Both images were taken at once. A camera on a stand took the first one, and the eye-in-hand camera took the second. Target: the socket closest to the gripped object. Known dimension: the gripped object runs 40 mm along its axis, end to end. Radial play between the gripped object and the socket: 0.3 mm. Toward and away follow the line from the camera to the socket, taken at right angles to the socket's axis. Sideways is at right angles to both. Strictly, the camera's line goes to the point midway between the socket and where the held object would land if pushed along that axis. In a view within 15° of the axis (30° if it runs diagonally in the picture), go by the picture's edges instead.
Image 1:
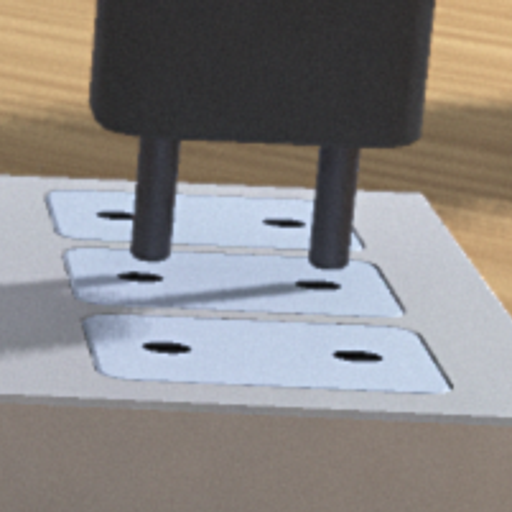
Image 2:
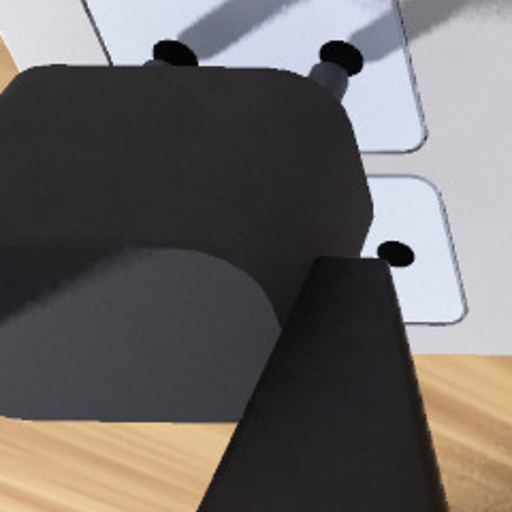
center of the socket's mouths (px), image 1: [229, 281]
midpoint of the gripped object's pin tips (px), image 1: [238, 262]
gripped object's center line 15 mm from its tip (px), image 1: [251, 123]
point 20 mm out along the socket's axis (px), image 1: [246, 94]
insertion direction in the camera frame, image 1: [-0.03, 0.94, 0.34]
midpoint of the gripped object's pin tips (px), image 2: [246, 73]
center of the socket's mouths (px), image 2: [258, 58]
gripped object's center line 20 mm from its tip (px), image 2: [181, 190]
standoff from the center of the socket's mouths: 2 mm
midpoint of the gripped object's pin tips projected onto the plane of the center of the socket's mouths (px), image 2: [252, 64]
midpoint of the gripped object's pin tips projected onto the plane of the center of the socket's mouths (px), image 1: [237, 279]
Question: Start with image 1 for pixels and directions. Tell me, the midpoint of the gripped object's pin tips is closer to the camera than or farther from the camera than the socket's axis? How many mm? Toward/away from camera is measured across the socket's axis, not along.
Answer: 1 mm farther
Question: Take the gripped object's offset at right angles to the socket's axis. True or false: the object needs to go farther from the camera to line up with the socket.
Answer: False
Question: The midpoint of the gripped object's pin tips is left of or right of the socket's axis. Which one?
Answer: right
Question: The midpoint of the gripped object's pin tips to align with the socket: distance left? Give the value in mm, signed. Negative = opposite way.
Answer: +1
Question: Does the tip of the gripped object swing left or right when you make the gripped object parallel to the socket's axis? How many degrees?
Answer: 0.0°
